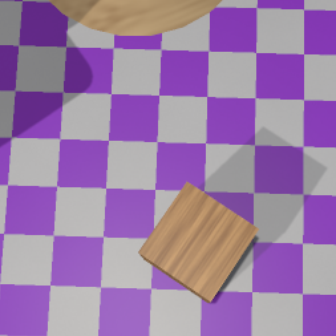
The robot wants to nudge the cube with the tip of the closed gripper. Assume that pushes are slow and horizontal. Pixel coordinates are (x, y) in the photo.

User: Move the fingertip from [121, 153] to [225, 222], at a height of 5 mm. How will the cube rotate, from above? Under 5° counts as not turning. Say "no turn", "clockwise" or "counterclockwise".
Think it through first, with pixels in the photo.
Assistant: In the photo, it goes mostly right.
The center of mass is at [198, 245].
The push's line passes above the center of mass.
Pushing right, above the center of mass, turns it clockwise.
Answer: clockwise
